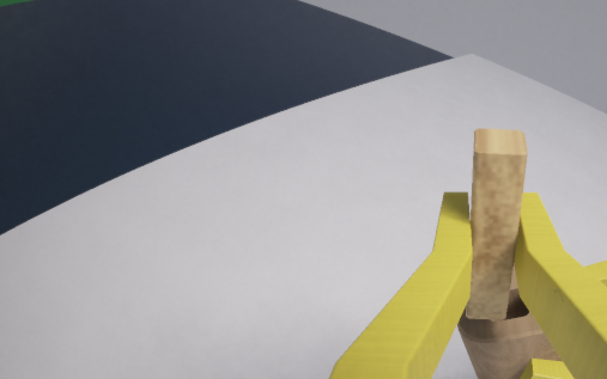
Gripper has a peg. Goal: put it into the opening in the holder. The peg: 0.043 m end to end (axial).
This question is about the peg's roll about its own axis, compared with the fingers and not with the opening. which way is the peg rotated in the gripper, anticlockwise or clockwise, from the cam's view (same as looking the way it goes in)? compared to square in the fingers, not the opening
clockwise
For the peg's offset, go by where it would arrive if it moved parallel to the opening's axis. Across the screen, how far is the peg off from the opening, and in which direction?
5 mm to the left
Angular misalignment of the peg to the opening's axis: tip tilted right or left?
Left
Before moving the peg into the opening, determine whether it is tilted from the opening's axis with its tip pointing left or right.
Left
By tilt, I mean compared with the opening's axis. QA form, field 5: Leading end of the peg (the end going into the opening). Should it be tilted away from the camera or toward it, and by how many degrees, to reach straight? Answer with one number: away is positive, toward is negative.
-2°
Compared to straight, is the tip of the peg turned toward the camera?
No
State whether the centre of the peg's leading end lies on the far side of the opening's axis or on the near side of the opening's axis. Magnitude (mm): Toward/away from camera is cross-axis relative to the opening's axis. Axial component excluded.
Near side, 2 mm
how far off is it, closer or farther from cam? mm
closer, 2 mm
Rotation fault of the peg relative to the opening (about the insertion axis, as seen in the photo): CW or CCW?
CW
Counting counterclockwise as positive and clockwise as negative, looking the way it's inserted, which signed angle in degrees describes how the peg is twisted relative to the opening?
-4°
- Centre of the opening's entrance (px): (508,304)
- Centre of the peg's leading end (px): (485,305)
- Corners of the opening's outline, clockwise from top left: (487,294), (524,287), (529,315), (490,322)
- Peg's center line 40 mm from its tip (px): (499,155)
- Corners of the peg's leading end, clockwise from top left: (466,290), (505,291), (506,321), (465,319)
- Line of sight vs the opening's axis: 42 degrees
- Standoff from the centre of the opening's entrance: 5 mm
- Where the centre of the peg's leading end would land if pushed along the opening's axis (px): (489,317)
